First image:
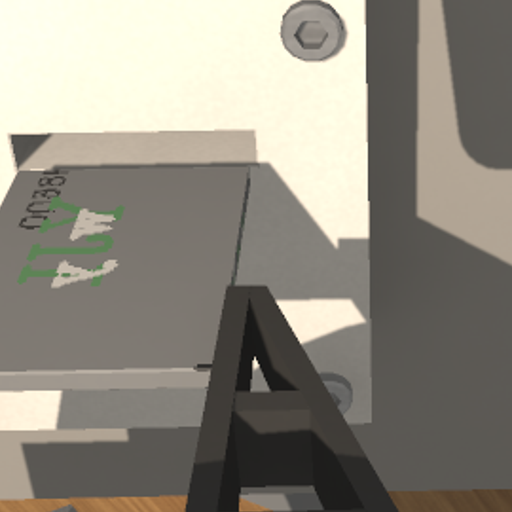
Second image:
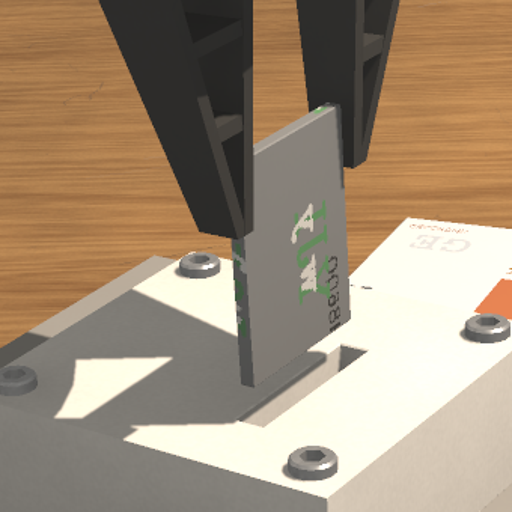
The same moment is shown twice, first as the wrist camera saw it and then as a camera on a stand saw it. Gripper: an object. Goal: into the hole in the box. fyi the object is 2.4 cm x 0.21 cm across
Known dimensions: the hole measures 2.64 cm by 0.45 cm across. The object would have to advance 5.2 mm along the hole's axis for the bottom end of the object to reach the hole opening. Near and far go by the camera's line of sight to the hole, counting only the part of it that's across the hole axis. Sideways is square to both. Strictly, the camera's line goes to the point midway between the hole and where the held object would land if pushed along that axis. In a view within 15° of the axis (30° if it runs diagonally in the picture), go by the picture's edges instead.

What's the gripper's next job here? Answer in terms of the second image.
It's lined up and straight, so push it straight in.
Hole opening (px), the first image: (134, 151)
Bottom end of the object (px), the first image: (135, 176)
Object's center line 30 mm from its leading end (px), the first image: (74, 365)
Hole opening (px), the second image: (303, 383)
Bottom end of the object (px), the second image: (297, 352)
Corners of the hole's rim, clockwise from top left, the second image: (235, 419), (340, 343), (367, 350), (263, 426)
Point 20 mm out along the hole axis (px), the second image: (295, 249)
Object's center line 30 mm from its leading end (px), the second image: (285, 145)
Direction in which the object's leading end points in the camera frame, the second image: [0.11, 0.92, 0.37]
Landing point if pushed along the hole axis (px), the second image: (299, 386)
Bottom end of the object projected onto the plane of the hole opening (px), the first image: (143, 151)
